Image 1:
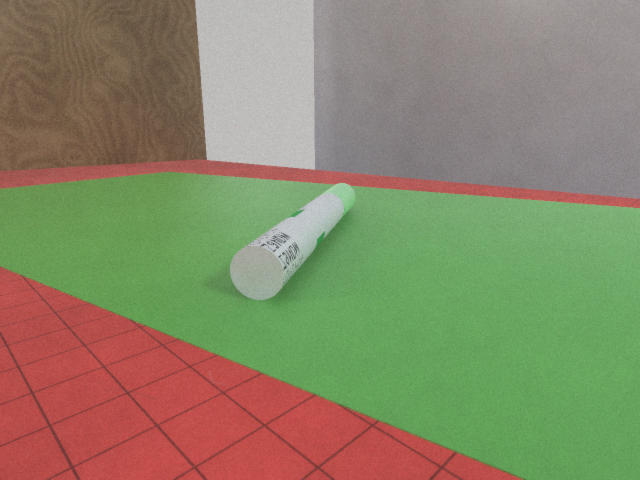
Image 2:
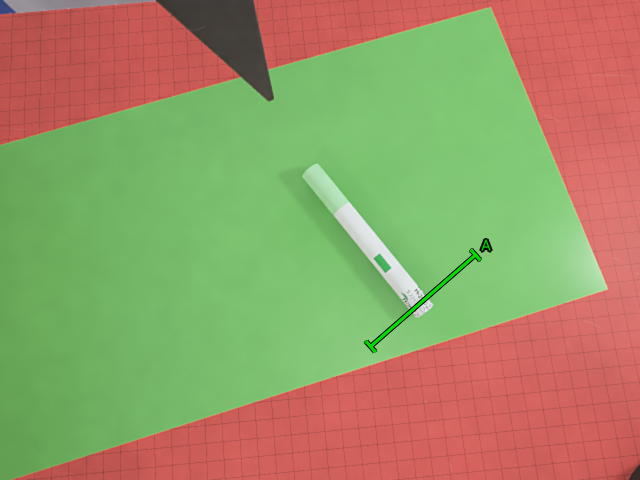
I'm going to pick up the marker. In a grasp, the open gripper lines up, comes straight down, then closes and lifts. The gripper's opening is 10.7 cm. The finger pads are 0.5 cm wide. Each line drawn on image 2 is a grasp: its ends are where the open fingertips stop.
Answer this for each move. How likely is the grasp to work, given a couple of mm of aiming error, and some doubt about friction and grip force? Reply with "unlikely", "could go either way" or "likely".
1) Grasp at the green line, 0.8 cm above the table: likely
